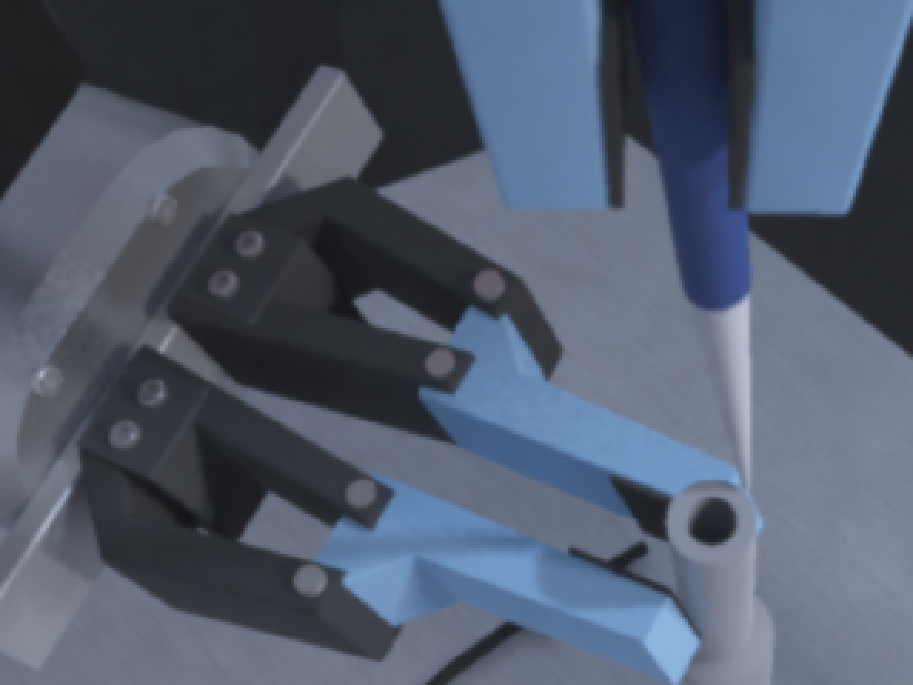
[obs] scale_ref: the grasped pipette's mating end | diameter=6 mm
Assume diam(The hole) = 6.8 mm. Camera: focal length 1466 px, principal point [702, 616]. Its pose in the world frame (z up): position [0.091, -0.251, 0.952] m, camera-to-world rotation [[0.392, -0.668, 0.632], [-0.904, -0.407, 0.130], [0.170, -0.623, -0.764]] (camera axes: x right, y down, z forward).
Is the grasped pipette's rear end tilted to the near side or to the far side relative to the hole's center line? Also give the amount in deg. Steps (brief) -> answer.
If it were straight, the grasped pipette would be seen about 20° from end-on
It's seen about 22° from end-on
Its rear end leans 22 - 20 = 2° to the far side, so its tip points to the near side
Answer: far side, 2°
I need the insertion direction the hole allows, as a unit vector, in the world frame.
[0.44, 0.00, -0.90]
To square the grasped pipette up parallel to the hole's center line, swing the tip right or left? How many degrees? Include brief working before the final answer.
Tip at [745, 485]
50 mm back along its center line: [718, 293]
If it were straight, that would be at [749, 303]
The difference has a component of 31.0 px left
At about 10.41 px/mm, that's 31.0 / 10.41 = 3.0 mm
Its rear end leans asin(3.0 / 50) = 3° that way, so its tip points right
Answer: left, 3°
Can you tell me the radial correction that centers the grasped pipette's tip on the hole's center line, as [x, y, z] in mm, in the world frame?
[-5.5, 2.0, -2.7]
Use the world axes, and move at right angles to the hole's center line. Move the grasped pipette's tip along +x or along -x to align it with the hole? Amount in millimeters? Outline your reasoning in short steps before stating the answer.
Move right ≈ -4.4 mm, along [0.39, -0.90, 0.19]
Move to the far side ≈ -4.6 mm, along [0.81, 0.43, 0.40]
x: -4.4 × 0.39 + -4.6 × 0.81 = -5.4 mm
Answer: -x, 5.4 mm
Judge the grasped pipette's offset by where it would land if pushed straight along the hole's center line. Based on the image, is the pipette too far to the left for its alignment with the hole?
No
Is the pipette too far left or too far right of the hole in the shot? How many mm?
Right, 4.4 mm
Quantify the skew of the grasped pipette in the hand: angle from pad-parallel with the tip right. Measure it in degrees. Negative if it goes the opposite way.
6
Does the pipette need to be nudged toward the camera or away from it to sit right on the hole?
Toward it
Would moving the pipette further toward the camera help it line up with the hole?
Yes
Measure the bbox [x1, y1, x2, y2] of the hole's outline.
[685, 496, 738, 546]
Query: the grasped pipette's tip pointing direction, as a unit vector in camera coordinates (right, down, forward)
[0.08, 0.28, 0.96]
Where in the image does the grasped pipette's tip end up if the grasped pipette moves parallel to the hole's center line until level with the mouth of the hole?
[745, 486]
